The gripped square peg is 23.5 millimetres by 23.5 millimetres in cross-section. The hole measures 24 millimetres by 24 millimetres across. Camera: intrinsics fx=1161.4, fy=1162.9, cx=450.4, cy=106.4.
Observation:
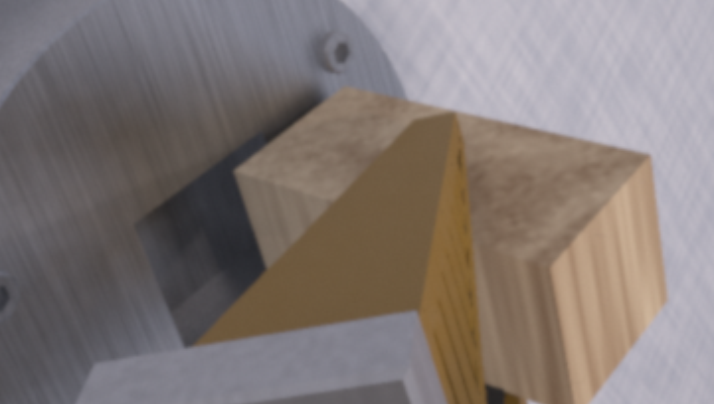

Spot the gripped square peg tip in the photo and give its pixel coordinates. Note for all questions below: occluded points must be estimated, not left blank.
(311,193)
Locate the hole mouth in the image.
(227,246)
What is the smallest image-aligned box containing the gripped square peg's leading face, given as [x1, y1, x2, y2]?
[233, 85, 378, 302]
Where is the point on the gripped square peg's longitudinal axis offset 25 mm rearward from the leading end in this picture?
(445,233)
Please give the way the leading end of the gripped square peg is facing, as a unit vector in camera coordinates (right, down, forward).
[-0.79, -0.18, 0.59]
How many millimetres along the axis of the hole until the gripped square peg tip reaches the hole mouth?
2.0 mm
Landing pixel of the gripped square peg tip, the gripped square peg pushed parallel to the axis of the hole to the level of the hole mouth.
(302,190)
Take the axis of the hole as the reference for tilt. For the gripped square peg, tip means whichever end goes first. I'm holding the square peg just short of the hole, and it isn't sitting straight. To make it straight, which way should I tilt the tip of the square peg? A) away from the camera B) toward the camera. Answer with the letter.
A
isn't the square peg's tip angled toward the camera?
yes
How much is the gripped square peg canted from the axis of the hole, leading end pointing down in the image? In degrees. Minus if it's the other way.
-2
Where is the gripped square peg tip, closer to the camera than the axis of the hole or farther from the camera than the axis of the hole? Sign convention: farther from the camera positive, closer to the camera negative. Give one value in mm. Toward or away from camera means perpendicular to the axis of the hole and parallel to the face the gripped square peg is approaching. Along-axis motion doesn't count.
11.4
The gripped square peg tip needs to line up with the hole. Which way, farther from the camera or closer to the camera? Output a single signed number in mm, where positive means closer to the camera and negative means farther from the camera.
11.4
